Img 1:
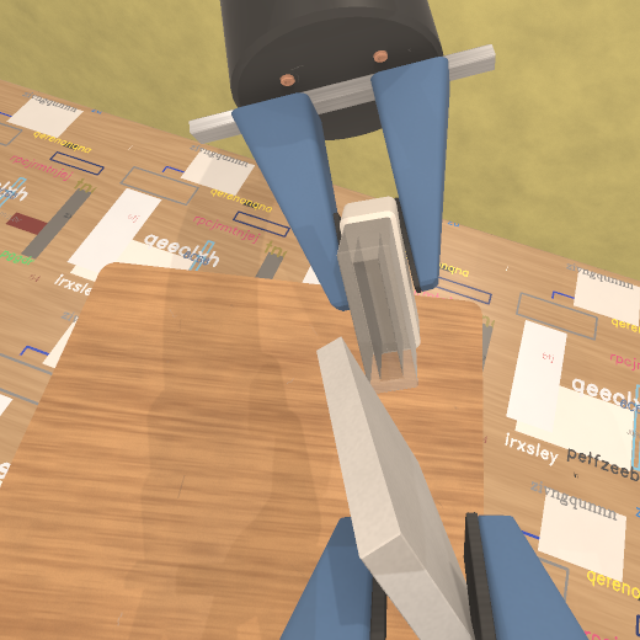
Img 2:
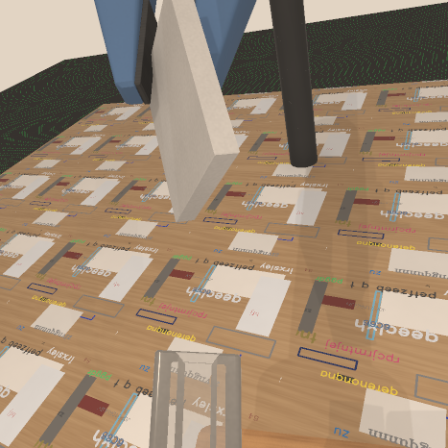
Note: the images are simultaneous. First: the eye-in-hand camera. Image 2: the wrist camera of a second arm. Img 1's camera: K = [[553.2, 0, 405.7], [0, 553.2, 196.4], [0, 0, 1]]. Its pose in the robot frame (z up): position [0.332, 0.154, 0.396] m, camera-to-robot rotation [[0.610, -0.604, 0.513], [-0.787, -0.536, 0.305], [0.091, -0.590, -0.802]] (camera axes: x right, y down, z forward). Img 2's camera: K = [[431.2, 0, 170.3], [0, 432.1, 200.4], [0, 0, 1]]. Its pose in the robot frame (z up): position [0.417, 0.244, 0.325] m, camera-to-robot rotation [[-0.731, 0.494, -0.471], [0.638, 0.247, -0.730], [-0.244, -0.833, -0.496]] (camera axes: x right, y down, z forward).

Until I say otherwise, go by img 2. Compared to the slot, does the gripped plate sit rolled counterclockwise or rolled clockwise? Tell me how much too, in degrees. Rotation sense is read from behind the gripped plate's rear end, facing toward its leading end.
15° counterclockwise
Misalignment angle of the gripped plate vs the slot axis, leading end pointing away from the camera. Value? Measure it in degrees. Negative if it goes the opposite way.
1
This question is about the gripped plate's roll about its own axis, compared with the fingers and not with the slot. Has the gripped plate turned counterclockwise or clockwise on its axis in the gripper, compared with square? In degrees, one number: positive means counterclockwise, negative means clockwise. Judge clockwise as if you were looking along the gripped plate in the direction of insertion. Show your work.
Across its leading end, its midline runs from [191, 194] to [213, 191]
Square in the fingers, that would run from [191, 196] to [214, 189]
So it's rolled about 26° counterclockwise
Answer: 26
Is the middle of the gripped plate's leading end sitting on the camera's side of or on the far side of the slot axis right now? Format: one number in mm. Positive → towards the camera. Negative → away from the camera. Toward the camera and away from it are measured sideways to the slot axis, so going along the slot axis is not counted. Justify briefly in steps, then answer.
Img 2: leading end at [202, 192], slot at [198, 358]
Img 1: leading end at [370, 409], slot at [379, 323]
Let g be the gap along the axis, d the offset away from img 2's camera, and s the offset to the right in img 2
s ≈ 0.1 mm
In img 2 it looks 38.1 mm out along the axis: 1.0 g - 0.05 d = 38.1
In img 1 it looks 17.9 mm out along the axis: 0.53 g + 0.82 d + 0.21 s = 17.9
Solving: g = 38.0 mm, d = -2.7 mm
Answer: 2.7
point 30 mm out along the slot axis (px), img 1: [374, 394]
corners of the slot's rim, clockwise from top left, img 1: [353, 263], [377, 259], [403, 378], [380, 382]
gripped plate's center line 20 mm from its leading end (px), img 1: [391, 476]
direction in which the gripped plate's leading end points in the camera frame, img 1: [-0.26, -0.25, 0.93]
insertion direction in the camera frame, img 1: [-0.01, -0.33, 0.94]
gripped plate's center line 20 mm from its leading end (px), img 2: [185, 124]
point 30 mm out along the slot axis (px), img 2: [201, 227]
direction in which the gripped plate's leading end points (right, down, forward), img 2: [0.20, 0.91, -0.37]
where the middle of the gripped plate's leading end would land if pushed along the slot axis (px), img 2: [198, 358]
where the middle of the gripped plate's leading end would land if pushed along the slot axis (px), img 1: [376, 315]
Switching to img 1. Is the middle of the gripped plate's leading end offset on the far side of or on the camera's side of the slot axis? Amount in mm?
2.7 mm to the camera's side
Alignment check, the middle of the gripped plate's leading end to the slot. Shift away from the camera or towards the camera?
away
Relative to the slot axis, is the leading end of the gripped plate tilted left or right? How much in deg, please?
14° left
